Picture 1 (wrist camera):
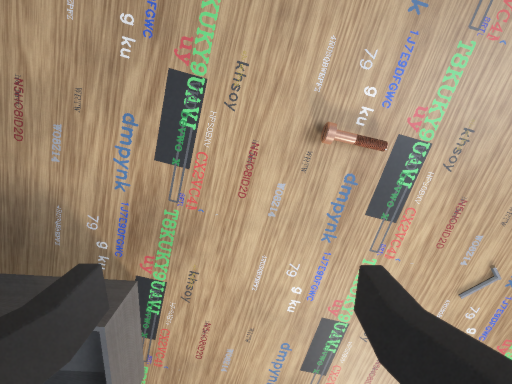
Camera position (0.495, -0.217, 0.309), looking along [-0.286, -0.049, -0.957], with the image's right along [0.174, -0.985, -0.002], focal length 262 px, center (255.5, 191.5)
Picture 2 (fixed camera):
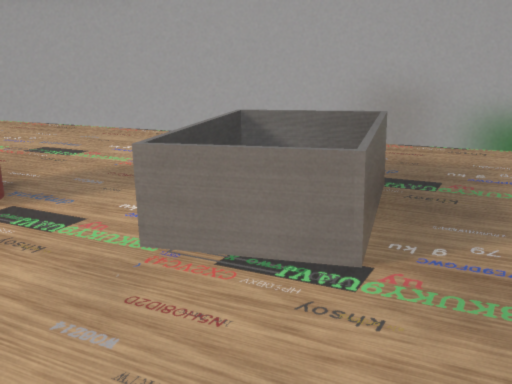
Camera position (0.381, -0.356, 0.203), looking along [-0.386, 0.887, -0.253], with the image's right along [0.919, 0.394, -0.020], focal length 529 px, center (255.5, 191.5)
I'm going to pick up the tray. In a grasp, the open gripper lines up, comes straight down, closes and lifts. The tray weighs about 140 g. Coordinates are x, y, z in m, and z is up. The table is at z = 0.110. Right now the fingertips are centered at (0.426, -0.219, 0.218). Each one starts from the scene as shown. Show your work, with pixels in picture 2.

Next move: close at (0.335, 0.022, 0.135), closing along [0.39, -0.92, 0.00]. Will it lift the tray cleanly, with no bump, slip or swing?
Open fingertips: (433, 165) and (391, 138)
Their height above the table: 0.025 m
Way in: clear.
Between the pads: nothing. They close 0.005 m to the side of it.
Answer: No

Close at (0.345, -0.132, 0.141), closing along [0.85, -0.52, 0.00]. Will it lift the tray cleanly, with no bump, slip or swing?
Open fingertips: (307, 177) and (498, 227)
Their height above the table: 0.031 m
Way in: clear.
The fingers overlap it by 0.021 m from their tips.
Width at the pads: 0.015 m
Once gripped, the pads press on it about 20° from head-on.
Weight: about 140 g
Center of mass: (283, 179), 0.085 m horizontally from the middle of where it's gripped
The pads can hold that.
Answer: Yes

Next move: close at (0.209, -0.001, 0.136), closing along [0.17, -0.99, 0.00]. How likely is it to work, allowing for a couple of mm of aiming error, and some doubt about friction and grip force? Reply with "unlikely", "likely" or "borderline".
Open fingertips: (212, 158) and (250, 135)
Their height above the table: 0.026 m
Way in: a finger hits the tray at (214, 119).
Answer: unlikely
